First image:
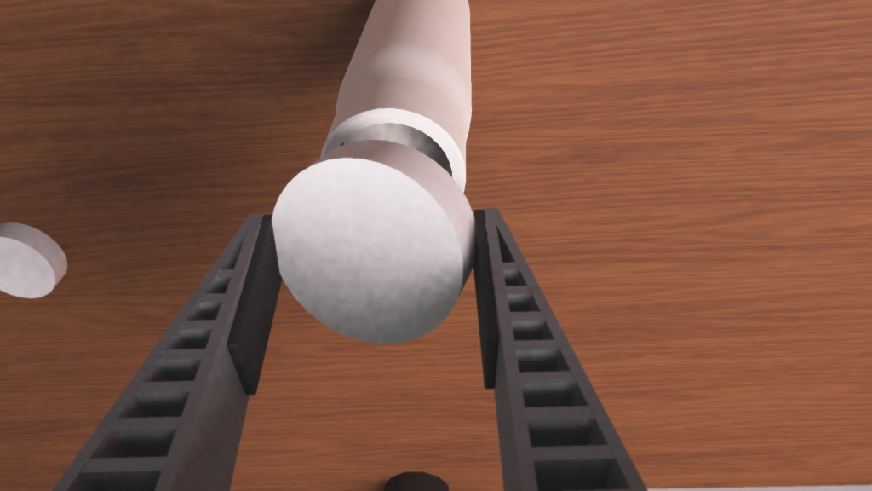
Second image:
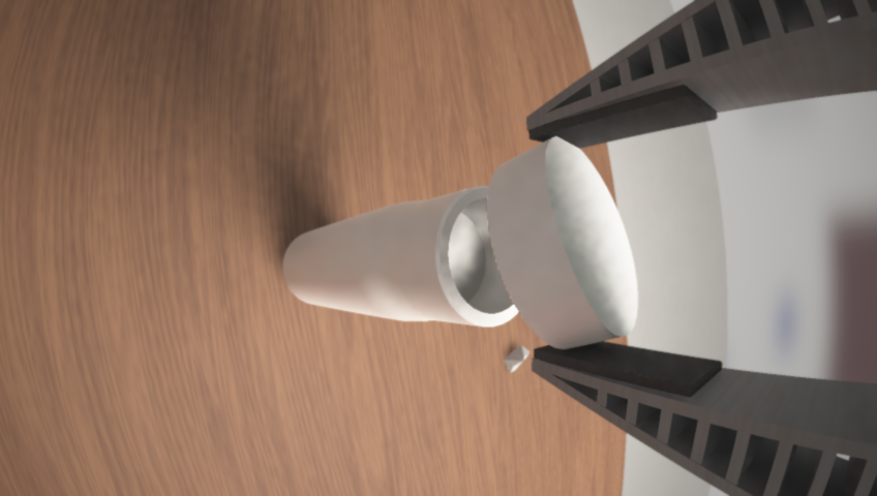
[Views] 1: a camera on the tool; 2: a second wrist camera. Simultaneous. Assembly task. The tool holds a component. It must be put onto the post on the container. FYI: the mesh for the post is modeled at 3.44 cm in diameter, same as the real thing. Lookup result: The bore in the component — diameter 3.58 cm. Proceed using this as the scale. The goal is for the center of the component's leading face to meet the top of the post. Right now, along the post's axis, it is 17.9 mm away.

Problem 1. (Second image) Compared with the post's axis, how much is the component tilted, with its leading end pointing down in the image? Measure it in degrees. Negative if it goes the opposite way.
14
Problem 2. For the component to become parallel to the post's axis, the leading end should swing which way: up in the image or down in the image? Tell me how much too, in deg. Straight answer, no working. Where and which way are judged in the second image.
Up, 14°
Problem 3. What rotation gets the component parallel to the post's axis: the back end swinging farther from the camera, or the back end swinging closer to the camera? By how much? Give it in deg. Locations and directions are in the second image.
Closer, 11°
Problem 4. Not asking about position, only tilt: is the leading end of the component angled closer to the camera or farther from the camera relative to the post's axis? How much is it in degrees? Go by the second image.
Closer, 11°
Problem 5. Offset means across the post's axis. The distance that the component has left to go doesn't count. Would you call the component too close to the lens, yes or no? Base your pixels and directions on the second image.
Yes
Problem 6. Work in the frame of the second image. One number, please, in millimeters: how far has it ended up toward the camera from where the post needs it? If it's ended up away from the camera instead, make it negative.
+2.4 mm
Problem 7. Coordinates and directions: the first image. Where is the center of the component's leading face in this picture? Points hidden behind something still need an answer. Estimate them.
(385, 231)
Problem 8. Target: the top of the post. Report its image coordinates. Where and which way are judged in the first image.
(392, 178)
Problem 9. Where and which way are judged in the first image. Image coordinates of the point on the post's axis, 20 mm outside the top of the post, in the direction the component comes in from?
(382, 228)
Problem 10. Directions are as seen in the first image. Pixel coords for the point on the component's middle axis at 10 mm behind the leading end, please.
(367, 252)
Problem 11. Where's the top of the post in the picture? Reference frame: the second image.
(494, 255)
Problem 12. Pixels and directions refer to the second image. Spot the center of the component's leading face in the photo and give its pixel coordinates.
(547, 252)
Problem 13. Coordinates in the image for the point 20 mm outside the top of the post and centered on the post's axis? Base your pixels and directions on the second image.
(562, 250)
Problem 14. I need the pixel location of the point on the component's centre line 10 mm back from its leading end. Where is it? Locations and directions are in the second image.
(590, 236)
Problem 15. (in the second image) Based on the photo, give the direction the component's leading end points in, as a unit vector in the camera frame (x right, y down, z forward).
[-0.70, 0.31, 0.64]
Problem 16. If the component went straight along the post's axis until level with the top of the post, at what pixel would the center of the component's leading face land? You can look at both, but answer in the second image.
(486, 256)
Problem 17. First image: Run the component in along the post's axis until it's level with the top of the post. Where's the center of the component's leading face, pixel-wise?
(393, 187)
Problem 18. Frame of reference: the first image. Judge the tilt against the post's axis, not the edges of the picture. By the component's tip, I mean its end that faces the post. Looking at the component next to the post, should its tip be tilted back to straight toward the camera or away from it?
Its tip should be tilted back toward the camera.
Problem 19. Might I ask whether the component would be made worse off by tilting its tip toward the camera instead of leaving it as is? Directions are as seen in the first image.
No
